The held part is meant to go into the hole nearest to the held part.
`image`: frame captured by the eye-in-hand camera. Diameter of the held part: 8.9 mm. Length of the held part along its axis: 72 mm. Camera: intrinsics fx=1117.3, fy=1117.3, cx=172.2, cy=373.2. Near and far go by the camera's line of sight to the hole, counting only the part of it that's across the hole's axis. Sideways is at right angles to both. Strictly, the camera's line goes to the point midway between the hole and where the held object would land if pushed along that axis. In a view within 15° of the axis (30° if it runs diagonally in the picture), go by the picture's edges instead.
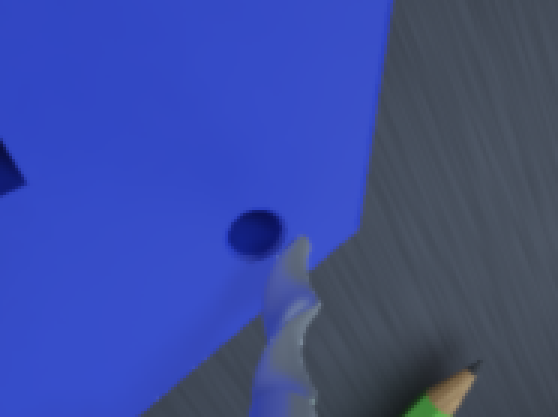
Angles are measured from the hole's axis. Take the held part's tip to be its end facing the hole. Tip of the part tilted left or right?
Right

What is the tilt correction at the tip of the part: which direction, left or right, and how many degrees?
Left, 15°

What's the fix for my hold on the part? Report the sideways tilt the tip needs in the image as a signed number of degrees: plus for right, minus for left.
-15°

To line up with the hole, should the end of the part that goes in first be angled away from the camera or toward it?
toward

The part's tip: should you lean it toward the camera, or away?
toward

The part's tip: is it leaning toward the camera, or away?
away

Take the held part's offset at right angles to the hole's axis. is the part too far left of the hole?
no
